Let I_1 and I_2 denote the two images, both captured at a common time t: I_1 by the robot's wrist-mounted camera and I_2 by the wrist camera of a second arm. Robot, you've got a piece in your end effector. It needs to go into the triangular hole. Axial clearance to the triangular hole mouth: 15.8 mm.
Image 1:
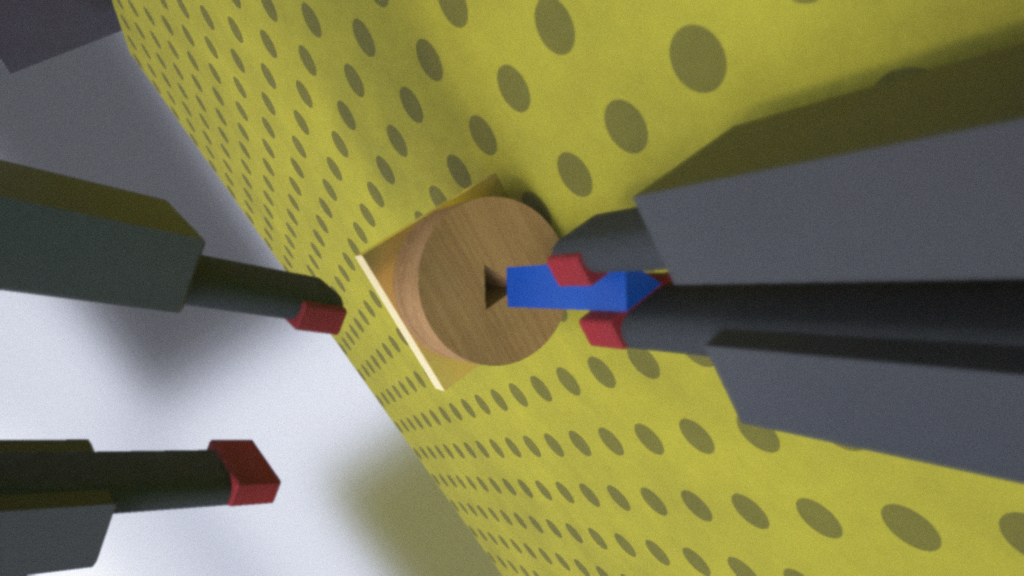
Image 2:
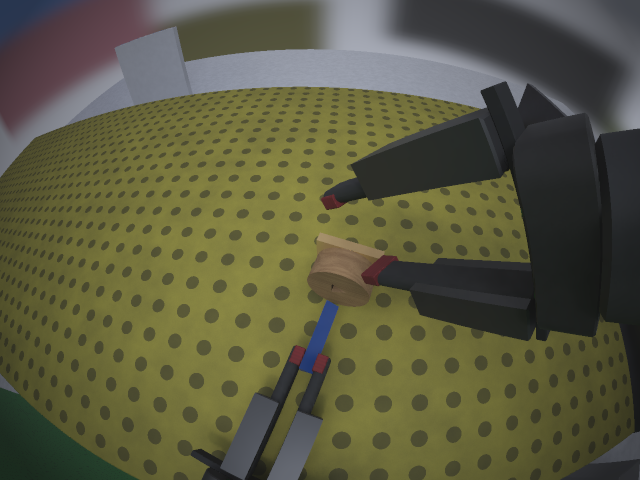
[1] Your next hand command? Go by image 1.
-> It's lined up and straight, so push it straight in.
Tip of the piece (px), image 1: x=516, y=286
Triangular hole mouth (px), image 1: x=496, y=286
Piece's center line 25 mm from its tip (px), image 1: x=555, y=286
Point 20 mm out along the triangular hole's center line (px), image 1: x=523, y=286
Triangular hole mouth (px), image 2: x=336, y=289
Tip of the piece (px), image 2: x=330, y=304
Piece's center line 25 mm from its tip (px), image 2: x=321, y=328
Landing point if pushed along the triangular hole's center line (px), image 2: x=336, y=289
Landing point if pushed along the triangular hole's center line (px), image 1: x=496, y=287
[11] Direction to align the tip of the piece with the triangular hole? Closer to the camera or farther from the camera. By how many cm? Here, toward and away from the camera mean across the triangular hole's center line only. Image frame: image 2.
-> 0.02 cm farther
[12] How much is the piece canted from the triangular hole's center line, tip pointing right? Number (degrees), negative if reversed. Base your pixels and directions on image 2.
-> 0
